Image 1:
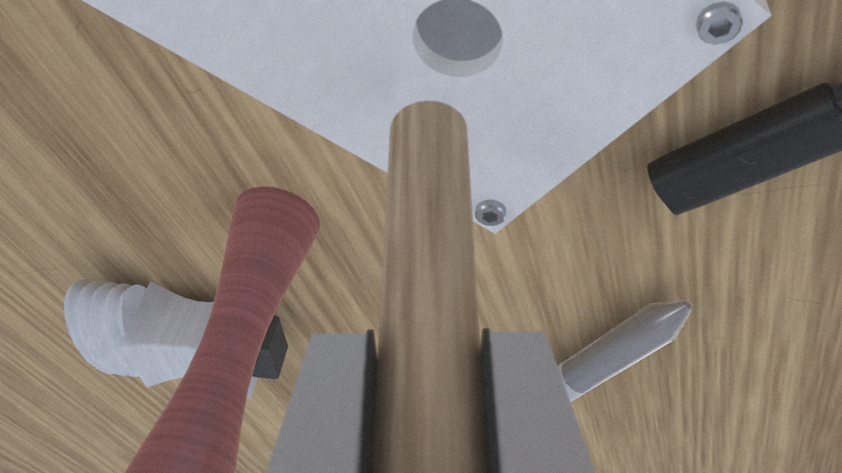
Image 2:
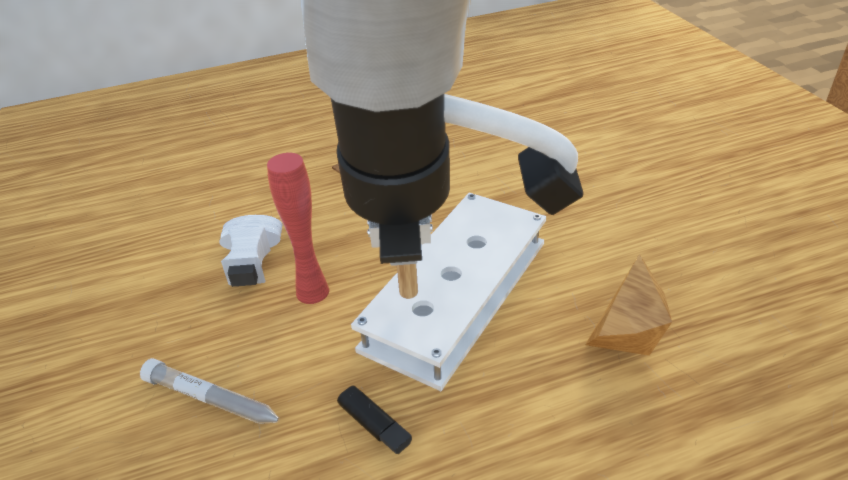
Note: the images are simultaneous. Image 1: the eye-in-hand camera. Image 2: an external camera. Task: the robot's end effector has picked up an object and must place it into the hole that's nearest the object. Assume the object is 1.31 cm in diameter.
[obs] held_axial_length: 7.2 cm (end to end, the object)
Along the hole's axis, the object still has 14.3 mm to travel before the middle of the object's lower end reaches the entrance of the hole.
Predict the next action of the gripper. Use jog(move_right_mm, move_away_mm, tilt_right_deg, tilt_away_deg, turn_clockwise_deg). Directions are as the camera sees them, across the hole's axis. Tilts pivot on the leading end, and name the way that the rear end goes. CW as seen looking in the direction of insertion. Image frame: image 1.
jog(1.9, -9.2, -7, 1, 0)
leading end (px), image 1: (428, 131)
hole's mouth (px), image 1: (457, 39)
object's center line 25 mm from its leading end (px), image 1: (428, 243)
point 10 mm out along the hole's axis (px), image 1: (451, 74)
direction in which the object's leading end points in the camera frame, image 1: [0.01, -0.75, 0.66]
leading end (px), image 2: (408, 291)
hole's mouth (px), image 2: (422, 308)
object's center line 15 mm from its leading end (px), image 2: (407, 277)
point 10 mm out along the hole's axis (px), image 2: (422, 298)
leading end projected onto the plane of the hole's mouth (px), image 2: (409, 306)
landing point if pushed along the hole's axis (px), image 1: (438, 80)
